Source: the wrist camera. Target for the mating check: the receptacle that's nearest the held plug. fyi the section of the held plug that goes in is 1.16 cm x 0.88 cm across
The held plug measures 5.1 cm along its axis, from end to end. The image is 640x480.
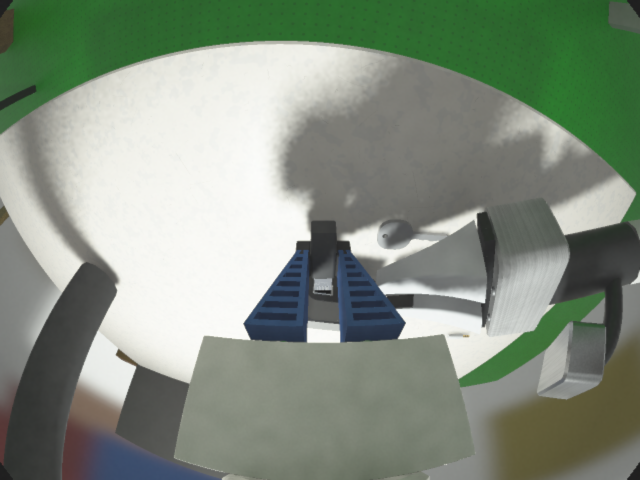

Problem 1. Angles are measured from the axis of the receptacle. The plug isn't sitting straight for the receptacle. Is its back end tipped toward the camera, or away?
Away

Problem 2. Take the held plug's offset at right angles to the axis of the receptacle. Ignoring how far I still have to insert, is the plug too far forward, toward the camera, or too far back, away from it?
It's too far forward.

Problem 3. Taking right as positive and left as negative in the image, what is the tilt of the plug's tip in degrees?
7.0°

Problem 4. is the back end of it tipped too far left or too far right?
left

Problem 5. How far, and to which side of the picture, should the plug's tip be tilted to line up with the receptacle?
7.0° to the left
